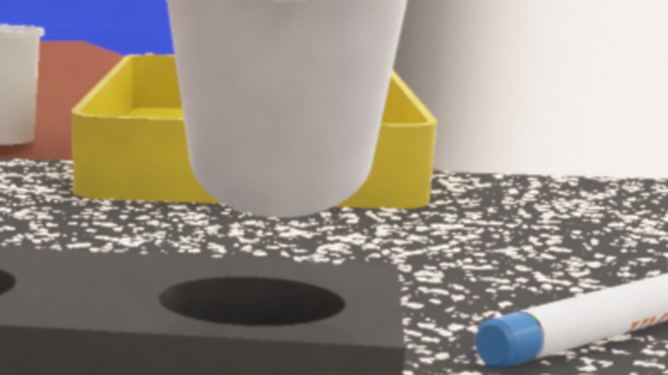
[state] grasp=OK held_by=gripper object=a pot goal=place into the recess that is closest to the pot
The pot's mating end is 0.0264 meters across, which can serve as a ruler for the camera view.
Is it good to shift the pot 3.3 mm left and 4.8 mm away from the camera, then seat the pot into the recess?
No. Tilt the pot's back end 32° away from the camera, pivoting on its leading end. Then make that move, and guide it straight in.
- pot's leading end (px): (280, 153)
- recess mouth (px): (251, 299)
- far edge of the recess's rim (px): (253, 276)
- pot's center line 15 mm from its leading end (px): (283, 66)
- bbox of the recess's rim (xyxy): [158, 276, 344, 326]
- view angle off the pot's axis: 49°
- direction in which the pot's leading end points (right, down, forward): [0.03, 0.57, 0.82]
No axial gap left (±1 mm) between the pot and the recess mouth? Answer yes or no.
no
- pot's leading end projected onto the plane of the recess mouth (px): (273, 309)
